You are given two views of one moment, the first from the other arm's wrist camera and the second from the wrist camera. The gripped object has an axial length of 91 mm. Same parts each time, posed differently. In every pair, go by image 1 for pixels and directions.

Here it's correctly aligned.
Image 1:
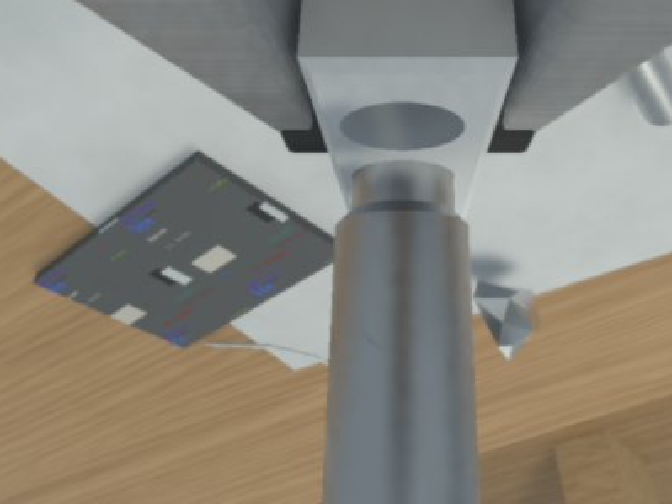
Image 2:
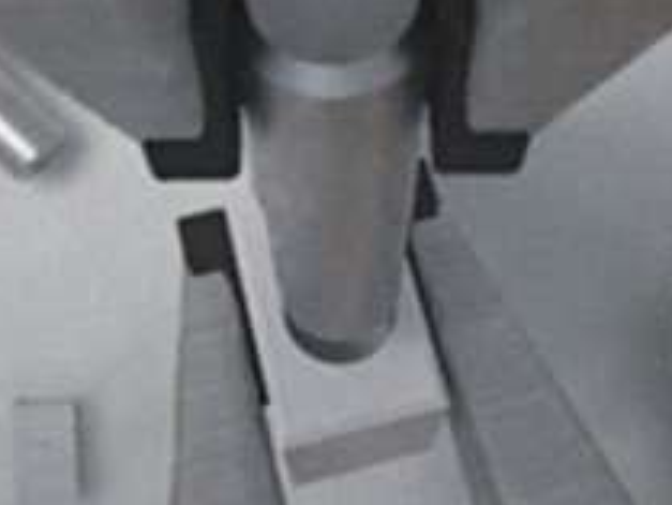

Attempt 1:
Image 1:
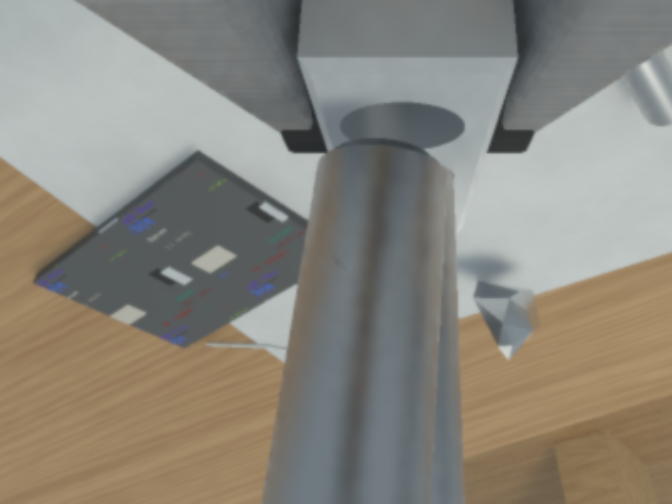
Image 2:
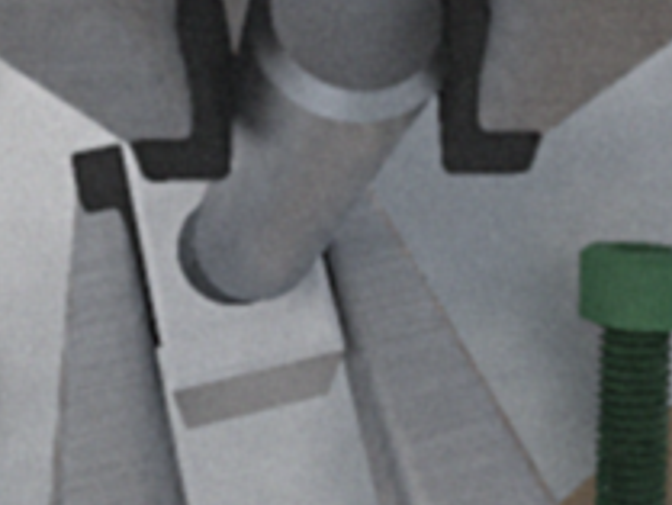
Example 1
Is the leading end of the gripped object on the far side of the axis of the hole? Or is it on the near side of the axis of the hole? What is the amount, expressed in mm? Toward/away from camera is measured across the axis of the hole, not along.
Near side, 1.6 mm
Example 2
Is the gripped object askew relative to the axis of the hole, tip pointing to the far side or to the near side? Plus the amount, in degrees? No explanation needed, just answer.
Far side, 4°
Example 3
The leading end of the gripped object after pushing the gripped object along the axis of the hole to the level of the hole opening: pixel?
(384, 124)

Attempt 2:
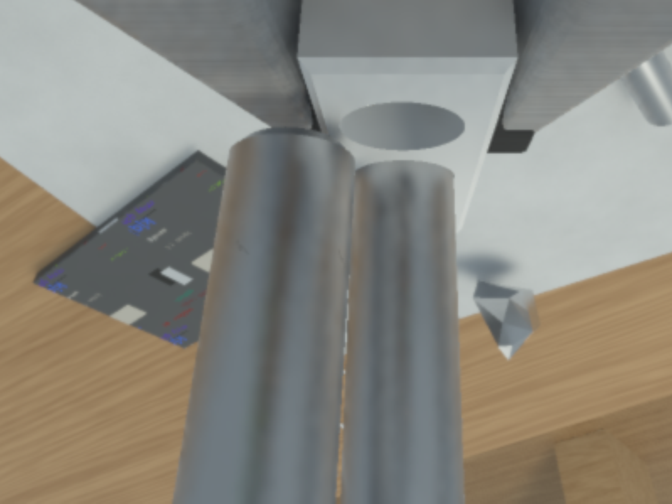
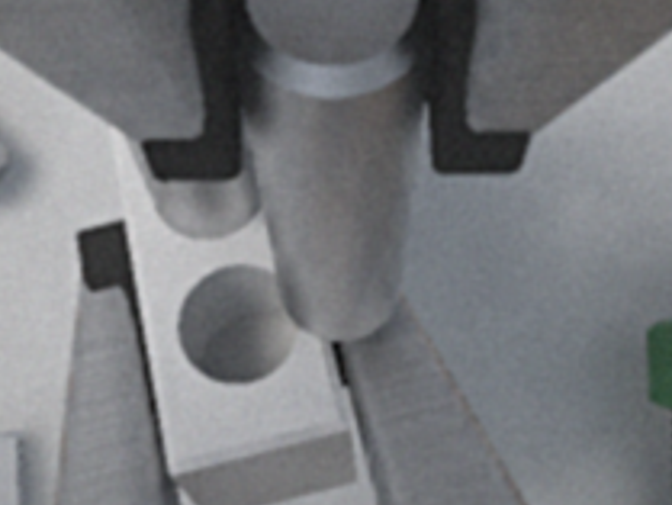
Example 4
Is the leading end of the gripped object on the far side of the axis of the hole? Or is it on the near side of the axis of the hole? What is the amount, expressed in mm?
Far side, 3.0 mm
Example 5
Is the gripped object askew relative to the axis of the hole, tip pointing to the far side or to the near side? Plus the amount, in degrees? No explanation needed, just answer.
Far side, 3°
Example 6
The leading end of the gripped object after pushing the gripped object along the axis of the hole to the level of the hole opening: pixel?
(295, 131)
